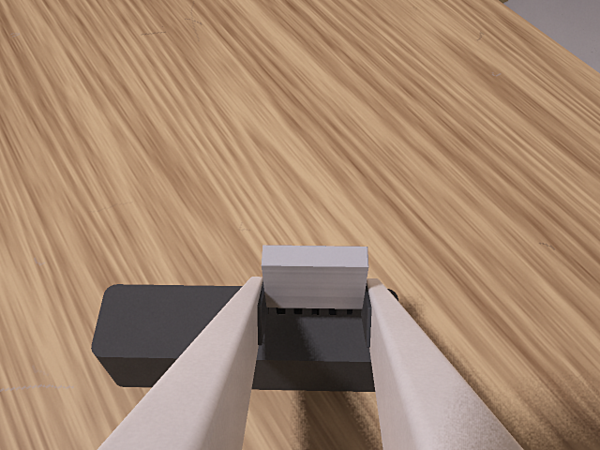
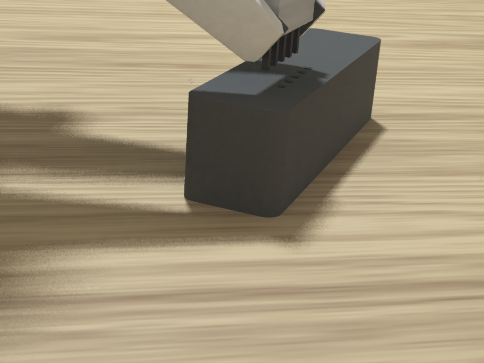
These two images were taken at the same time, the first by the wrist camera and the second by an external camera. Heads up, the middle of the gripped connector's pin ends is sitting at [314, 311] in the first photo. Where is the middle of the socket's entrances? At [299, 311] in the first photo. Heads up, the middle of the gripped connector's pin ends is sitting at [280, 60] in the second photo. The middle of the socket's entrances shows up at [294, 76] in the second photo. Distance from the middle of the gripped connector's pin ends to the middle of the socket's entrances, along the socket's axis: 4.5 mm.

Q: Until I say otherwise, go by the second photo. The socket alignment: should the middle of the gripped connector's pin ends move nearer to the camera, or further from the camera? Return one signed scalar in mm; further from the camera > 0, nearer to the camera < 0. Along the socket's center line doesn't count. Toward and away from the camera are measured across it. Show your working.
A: The second photo: leading end at [280, 60], socket at [294, 76]
The first photo: leading end at [314, 311], socket at [299, 311]
Let g be the gap along the axis, d the offset away from the second photo's camera, and s the offset to the right in the second photo
s ≈ -3.7 mm
In the second photo it looks 3.4 mm out along the axis: 0.97 g + 0.25 d = 3.4
In the first photo it looks 4.4 mm across the axis (right is positive): -0.97 d - 0.25 s = 4.4
Solving: g = 4.4 mm, d = -3.6 mm
So: 3.6
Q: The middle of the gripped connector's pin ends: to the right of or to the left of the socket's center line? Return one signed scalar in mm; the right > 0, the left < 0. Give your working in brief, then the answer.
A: Leading end at [280, 60], socket at [294, 76]
Gap along the axis ≈ 4.5 mm
Pushed straight in, it lands at [278, 79]
Its miss has a component of 15.2 px to the left
Scale that way ≈ 4.15 px/mm
Offset = 15.2 / 4.15 = 3.7 mm
So: -3.7
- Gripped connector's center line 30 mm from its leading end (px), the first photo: [315, 257]
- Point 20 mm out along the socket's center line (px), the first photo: [297, 277]
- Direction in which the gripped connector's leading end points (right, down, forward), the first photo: [0.01, 0.57, 0.82]
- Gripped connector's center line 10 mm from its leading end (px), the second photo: [284, 18]
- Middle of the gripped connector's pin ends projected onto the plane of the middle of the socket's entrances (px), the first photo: [314, 318]
